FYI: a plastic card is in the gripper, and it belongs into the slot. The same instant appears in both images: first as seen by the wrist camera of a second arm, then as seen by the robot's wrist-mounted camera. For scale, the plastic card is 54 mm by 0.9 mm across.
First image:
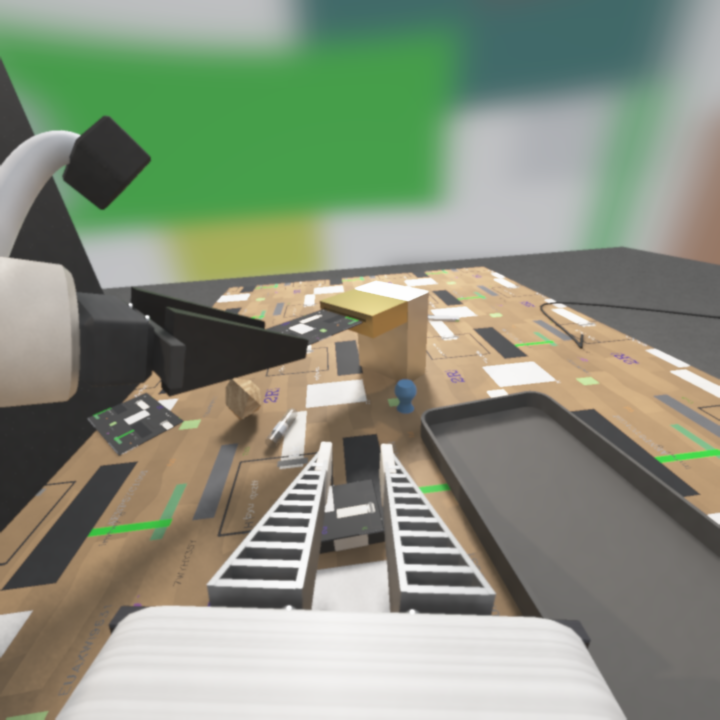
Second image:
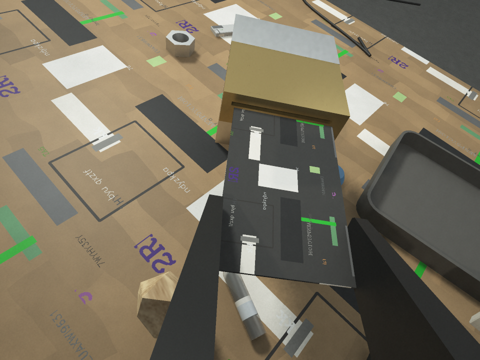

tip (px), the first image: [341, 315]
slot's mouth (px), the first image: [343, 314]
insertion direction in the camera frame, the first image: [0.70, -0.37, 0.61]
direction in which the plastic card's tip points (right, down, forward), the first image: [0.70, -0.37, 0.61]
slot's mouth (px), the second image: [282, 113]
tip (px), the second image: [283, 117]
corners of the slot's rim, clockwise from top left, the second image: [231, 101], [332, 120], [330, 124], [231, 105]
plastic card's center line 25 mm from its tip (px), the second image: [284, 153]
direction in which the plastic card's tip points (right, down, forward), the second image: [0.07, -0.81, 0.58]
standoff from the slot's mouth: 3.4 mm
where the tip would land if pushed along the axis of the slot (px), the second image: [283, 113]
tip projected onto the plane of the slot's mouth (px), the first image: [344, 314]
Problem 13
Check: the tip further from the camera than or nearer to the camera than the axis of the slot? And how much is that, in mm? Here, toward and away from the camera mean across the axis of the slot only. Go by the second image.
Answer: further, 0.2 mm
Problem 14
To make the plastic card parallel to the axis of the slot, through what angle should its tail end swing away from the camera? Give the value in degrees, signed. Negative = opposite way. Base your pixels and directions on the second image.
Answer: 0.2
